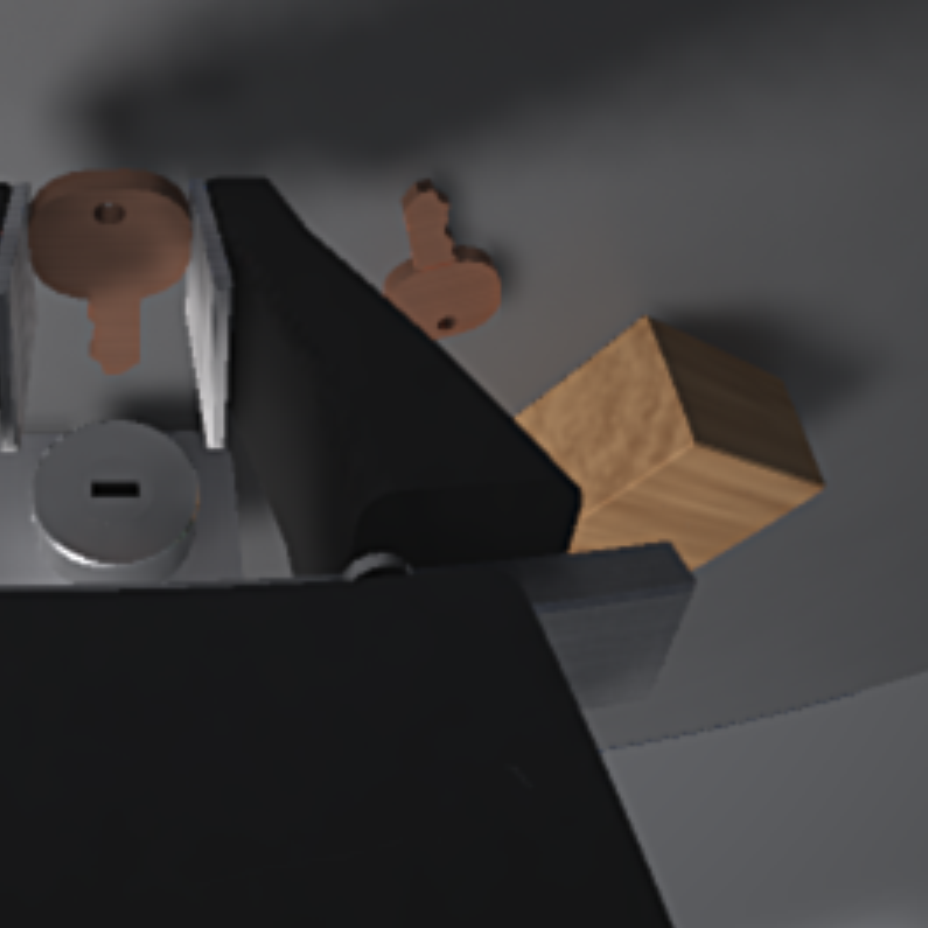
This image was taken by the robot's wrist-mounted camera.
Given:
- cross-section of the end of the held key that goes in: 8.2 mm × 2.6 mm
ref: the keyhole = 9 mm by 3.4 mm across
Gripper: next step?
It's lined up and straight, so guide it straight in.
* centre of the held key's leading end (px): [112, 367]
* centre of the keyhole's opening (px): [115, 489]
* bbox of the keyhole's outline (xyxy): [90, 481, 139, 498]
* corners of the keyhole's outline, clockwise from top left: [90, 482], [139, 481], [139, 497], [90, 498]
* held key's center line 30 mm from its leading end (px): [109, 232]
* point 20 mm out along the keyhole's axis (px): [114, 433]
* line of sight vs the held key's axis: 36°
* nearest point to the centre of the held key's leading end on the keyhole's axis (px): [112, 365]
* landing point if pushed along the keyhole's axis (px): [115, 491]
